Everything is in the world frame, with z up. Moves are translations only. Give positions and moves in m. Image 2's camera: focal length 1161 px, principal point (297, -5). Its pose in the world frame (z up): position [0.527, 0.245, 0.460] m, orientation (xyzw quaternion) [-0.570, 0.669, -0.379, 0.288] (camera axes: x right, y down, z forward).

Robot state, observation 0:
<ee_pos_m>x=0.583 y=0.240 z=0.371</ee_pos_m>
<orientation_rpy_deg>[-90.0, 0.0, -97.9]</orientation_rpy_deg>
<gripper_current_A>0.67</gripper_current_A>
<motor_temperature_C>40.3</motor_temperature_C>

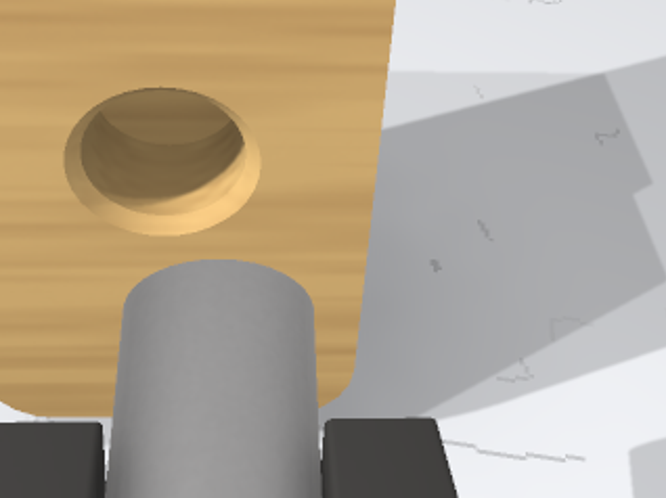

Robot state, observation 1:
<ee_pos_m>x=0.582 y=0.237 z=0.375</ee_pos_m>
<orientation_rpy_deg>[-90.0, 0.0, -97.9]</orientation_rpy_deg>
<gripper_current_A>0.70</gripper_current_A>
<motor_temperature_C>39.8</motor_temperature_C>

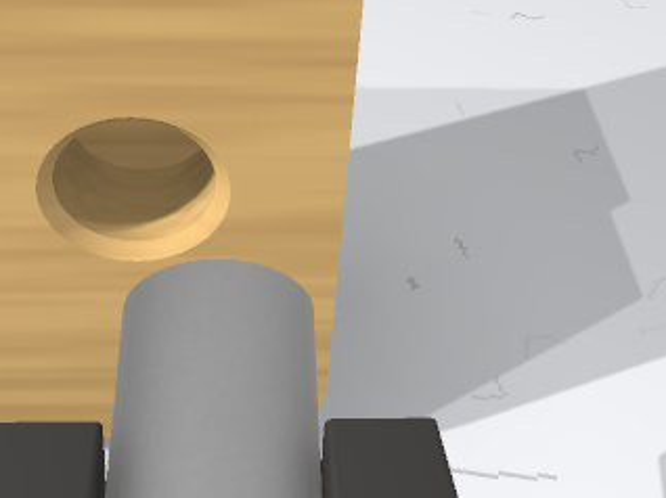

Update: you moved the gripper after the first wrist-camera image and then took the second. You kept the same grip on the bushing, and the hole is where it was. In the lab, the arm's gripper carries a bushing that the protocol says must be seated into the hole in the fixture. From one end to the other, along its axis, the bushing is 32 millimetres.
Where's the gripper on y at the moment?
0.237
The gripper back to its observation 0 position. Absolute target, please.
x=0.583 y=0.240 z=0.371
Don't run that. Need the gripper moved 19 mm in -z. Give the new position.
x=0.582 y=0.237 z=0.356
